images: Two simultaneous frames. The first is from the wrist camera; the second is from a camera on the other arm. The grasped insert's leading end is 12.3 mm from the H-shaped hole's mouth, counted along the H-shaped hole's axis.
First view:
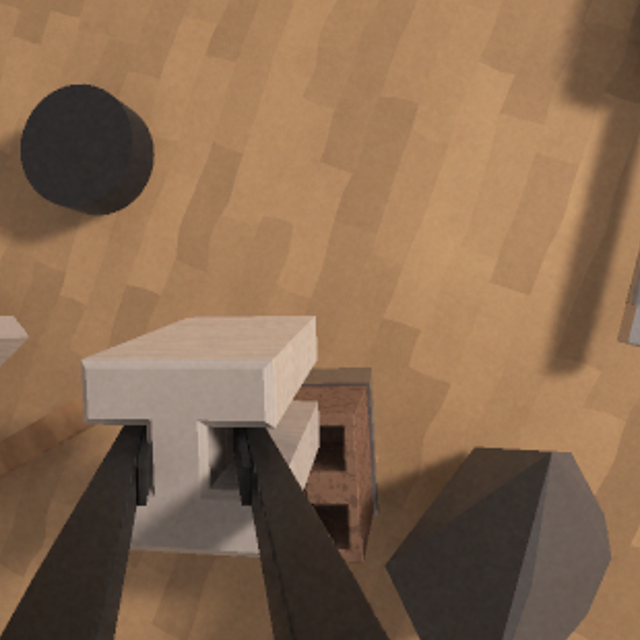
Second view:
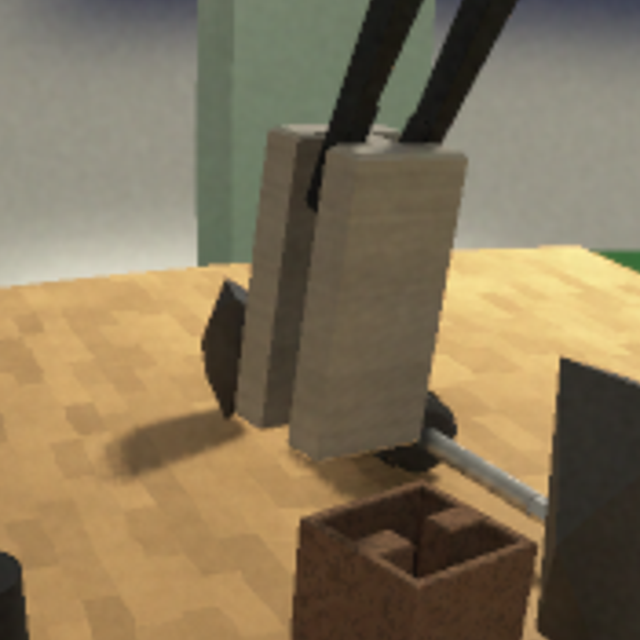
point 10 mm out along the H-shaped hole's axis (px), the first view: [275, 501]
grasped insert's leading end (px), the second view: [326, 431]
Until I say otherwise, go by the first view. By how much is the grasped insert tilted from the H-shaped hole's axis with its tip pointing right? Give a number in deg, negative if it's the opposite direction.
-3
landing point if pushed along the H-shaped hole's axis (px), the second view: [321, 480]
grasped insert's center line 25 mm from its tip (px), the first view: [232, 401]
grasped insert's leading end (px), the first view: [253, 379]
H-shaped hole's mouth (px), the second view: [419, 529]
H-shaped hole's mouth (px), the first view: [283, 488]
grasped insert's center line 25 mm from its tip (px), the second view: [340, 325]
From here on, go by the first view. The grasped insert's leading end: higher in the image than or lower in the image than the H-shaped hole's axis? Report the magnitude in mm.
29 mm higher
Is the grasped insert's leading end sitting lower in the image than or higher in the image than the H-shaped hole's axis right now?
higher
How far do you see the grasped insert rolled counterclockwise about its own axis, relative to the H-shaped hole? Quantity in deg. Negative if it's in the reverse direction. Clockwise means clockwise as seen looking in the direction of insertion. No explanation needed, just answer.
-2
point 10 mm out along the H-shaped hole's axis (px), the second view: [425, 487]
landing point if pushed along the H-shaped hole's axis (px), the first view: [264, 370]
